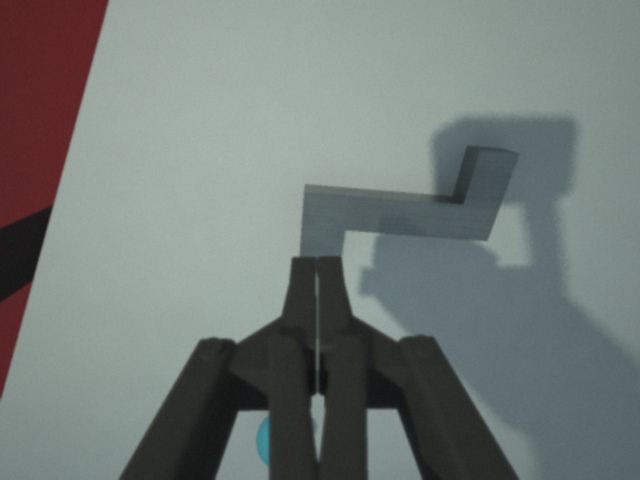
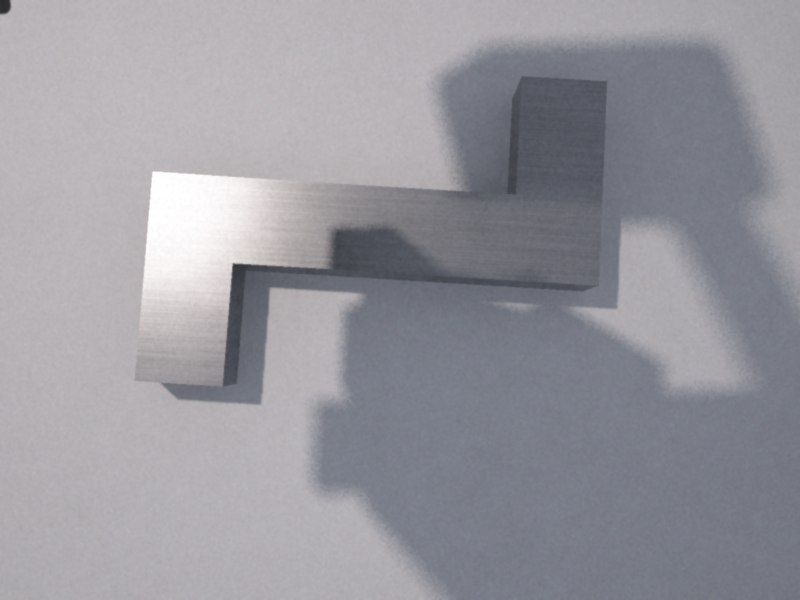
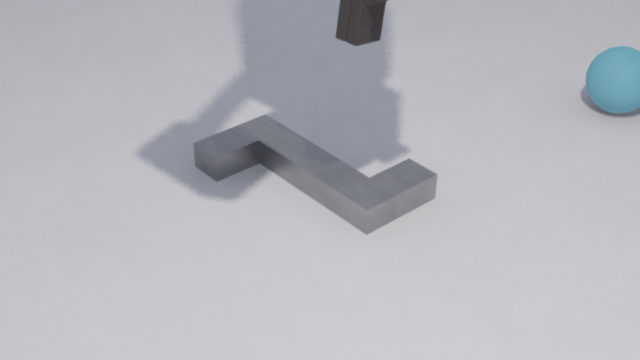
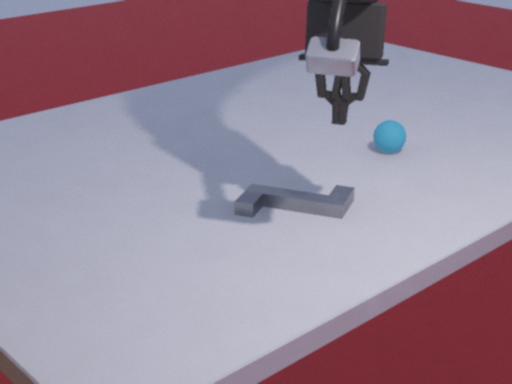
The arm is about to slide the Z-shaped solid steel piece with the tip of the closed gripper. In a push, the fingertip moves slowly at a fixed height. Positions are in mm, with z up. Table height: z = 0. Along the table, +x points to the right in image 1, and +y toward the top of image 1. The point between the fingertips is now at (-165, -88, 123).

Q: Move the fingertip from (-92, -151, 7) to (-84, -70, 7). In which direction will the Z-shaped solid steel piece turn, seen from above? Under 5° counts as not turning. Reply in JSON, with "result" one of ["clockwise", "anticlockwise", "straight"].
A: {"result": "anticlockwise"}
